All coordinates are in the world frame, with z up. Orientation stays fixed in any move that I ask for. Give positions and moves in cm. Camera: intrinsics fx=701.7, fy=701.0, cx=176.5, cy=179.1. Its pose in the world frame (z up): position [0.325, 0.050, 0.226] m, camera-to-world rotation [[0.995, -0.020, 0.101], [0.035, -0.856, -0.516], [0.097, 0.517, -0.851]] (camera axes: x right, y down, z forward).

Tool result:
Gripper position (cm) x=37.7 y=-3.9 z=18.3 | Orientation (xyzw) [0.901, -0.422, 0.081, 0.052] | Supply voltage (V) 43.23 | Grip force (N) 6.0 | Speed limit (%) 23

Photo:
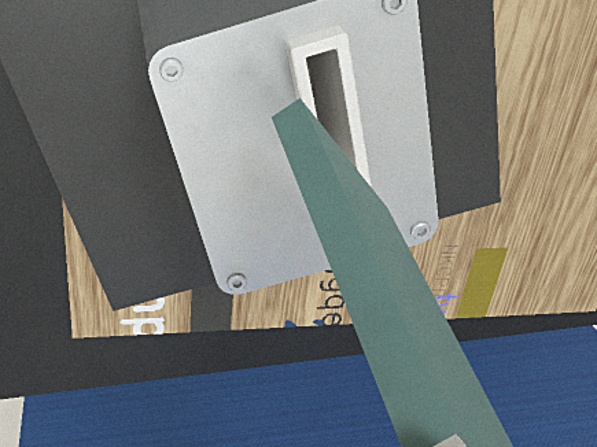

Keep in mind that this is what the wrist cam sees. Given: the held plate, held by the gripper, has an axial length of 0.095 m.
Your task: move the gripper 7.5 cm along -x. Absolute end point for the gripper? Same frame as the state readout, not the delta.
x=30.2 y=-3.9 z=18.3
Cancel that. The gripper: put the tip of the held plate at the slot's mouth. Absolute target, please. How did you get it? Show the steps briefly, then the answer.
Now at x=37.7 y=-3.9 z=18.3
Move by x=0.7 y=-0.2 z=-2.0
x: 37.7 + 0.7 = 38.4
y: -3.9 - 0.2 = -4.1
z: 18.3 - 2.0 = 16.3
Answer: x=38.4 y=-4.1 z=16.3
